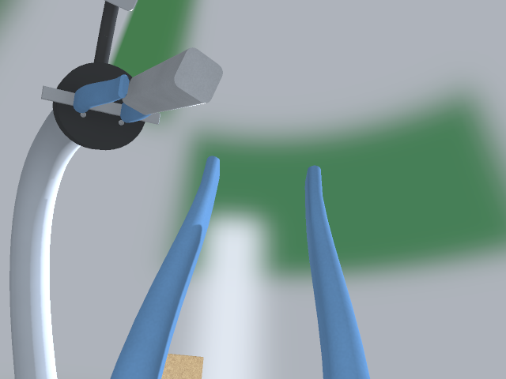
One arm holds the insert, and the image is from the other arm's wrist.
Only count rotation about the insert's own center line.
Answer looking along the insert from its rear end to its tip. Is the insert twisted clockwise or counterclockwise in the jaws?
counterclockwise

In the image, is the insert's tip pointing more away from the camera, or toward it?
toward

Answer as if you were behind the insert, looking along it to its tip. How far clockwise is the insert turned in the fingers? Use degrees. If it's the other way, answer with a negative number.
-17.1

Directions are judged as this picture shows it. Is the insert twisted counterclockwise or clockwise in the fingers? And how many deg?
clockwise, 17.1°

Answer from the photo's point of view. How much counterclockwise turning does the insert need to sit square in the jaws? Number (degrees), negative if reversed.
17.1
